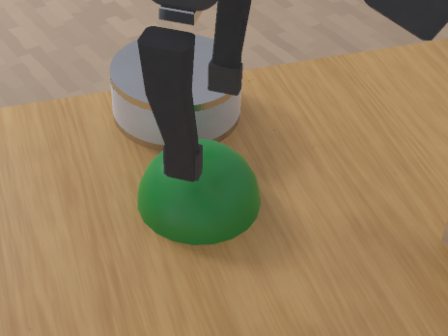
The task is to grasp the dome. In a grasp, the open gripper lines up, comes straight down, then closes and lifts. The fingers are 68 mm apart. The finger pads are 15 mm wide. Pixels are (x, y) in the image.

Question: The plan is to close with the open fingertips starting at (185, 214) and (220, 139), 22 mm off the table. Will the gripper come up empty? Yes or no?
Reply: Yes
